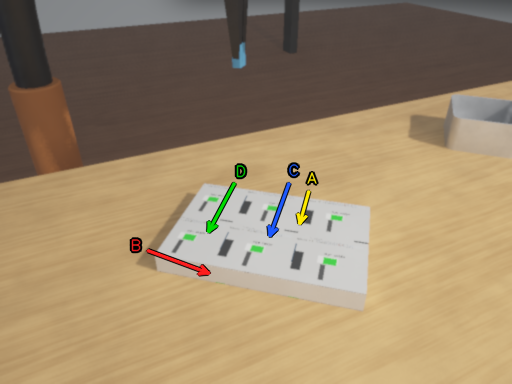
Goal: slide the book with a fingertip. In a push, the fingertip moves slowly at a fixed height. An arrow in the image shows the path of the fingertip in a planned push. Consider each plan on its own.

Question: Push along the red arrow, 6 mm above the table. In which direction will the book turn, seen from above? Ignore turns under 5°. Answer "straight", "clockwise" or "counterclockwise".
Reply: counterclockwise

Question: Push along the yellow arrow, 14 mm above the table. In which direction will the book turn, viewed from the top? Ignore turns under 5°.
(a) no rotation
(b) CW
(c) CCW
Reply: b
